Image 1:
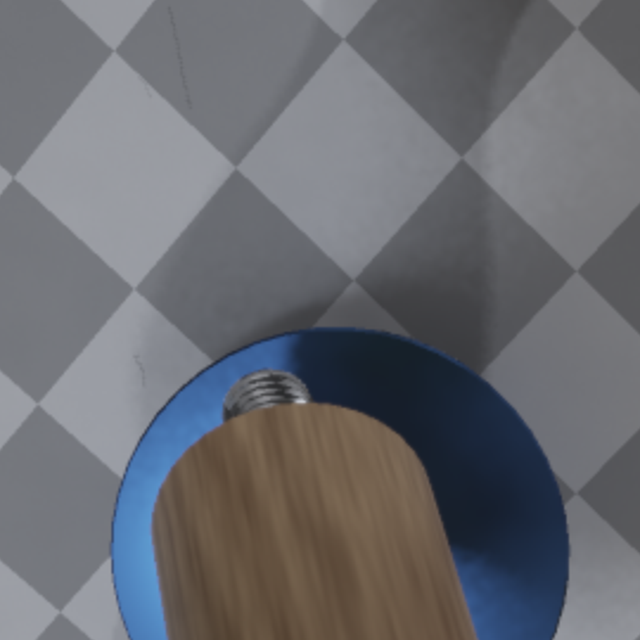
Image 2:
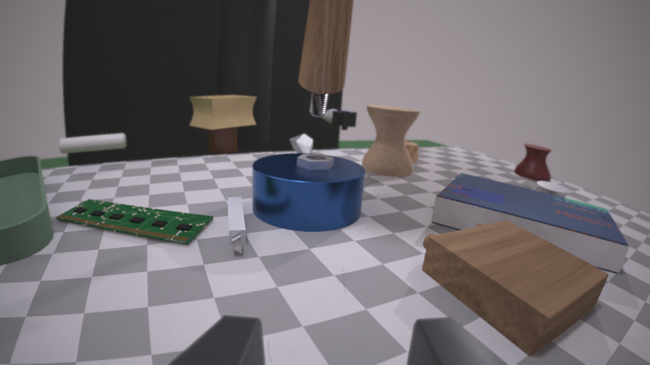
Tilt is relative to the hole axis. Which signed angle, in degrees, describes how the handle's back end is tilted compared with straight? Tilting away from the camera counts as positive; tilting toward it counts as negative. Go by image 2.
-29.8°

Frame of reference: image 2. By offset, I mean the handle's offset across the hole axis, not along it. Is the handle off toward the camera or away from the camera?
away from the camera

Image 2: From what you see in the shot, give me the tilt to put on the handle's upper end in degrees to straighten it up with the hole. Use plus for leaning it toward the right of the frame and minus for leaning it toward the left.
-2.9°

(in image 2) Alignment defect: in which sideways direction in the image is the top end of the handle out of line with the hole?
Right
